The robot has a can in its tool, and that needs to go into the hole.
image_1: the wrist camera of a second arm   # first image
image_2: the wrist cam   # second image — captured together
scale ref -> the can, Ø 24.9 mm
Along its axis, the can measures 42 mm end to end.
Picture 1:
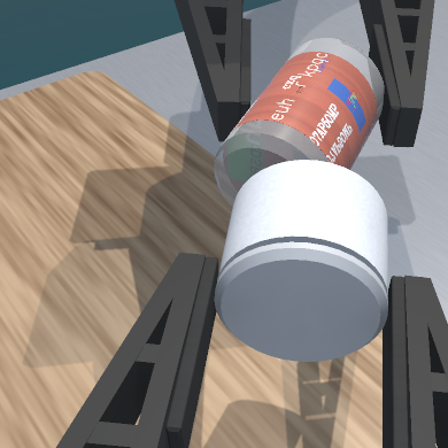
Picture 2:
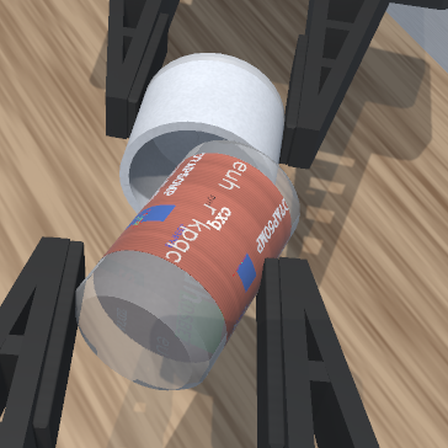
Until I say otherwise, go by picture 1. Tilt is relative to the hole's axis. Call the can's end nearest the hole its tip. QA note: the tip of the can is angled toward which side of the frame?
Left
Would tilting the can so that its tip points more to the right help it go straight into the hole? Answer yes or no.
yes
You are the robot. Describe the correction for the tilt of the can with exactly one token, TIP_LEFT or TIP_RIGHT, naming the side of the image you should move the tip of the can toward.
TIP_RIGHT
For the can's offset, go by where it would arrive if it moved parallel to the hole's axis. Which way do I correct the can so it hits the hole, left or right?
right
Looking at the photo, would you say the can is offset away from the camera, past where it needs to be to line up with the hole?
No
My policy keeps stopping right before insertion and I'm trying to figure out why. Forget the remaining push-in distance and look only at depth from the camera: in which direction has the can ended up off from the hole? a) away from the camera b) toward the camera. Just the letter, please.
b
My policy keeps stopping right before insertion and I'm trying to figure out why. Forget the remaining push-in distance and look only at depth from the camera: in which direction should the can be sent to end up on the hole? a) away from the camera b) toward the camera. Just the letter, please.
a
